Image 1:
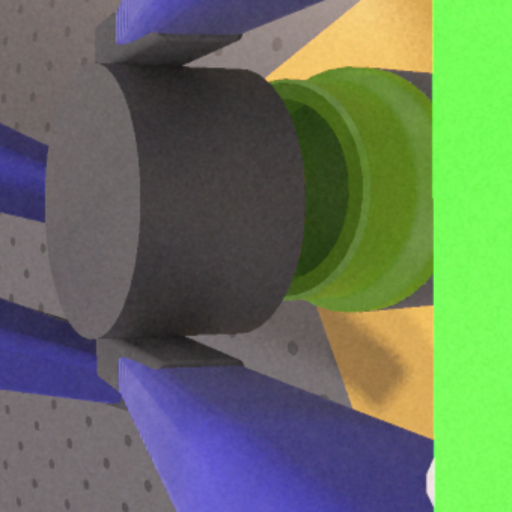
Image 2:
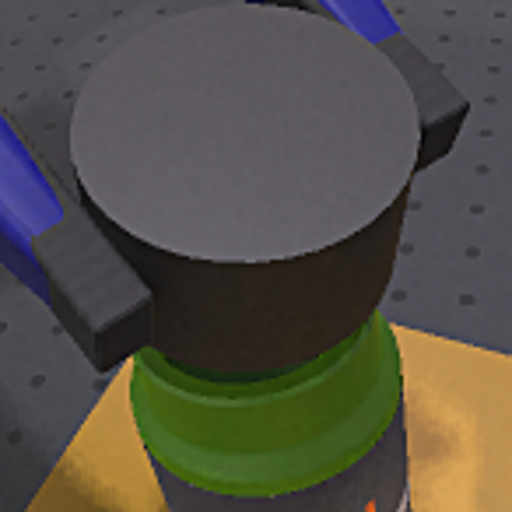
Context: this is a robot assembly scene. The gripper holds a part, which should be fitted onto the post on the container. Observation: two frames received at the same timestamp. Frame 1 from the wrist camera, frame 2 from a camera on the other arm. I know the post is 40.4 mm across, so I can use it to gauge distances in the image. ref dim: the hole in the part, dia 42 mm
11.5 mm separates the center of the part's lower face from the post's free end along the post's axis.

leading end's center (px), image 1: (232, 201)
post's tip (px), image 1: (275, 189)
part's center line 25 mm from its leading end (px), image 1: (98, 201)
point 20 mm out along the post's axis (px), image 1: (190, 189)
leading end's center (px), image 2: (244, 240)
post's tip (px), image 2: (249, 303)
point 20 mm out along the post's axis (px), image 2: (229, 208)
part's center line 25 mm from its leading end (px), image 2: (245, 130)
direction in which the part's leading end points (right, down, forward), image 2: [-0.15, 0.41, 0.90]
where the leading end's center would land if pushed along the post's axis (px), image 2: (254, 293)
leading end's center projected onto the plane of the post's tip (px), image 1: (280, 201)

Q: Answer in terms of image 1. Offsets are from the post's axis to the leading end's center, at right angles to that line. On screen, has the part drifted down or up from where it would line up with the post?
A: Down

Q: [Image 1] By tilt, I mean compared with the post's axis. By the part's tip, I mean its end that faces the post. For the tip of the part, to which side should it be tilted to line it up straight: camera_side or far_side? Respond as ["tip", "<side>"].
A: ["tip", "far_side"]

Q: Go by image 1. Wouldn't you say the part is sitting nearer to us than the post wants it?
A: Yes

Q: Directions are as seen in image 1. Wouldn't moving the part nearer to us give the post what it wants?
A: No

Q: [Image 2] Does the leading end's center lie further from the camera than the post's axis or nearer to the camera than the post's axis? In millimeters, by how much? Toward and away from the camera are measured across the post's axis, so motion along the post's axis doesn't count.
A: further, 2.0 mm

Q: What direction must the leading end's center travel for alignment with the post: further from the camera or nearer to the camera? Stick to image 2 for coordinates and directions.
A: nearer

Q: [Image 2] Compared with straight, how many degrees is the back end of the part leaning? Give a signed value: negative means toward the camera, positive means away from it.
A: -13°

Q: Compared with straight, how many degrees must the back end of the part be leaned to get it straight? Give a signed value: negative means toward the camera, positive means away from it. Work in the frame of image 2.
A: +13°
